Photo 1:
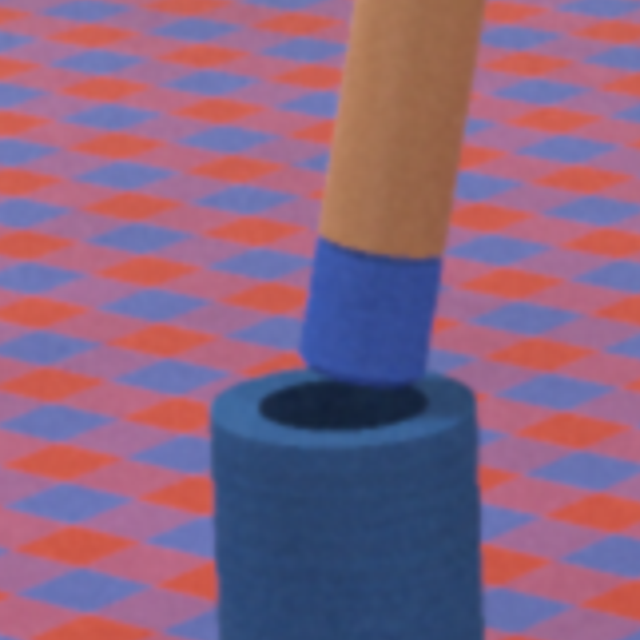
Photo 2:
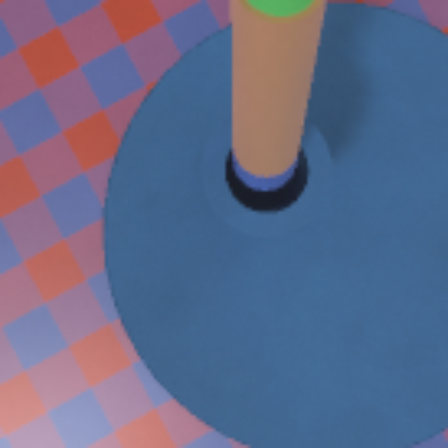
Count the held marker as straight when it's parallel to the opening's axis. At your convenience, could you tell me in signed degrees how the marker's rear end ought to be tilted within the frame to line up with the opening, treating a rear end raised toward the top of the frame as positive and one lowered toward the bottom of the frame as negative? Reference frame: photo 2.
-11.8°

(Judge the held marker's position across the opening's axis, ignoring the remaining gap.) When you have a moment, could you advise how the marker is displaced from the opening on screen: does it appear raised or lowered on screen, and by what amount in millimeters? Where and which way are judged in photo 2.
Raised, 2.2 mm
